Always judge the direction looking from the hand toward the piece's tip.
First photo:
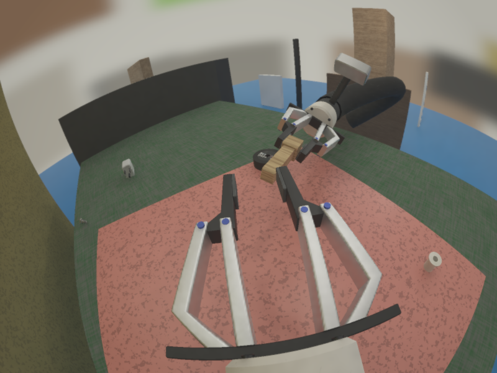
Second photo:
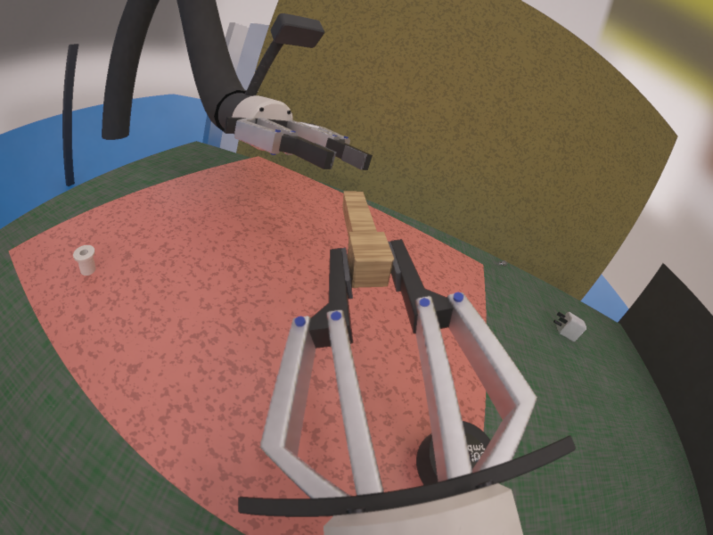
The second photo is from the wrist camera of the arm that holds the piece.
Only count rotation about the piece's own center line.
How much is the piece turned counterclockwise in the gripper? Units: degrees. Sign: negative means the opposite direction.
-11
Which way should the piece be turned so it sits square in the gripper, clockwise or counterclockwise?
counterclockwise
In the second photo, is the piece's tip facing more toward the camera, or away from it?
away
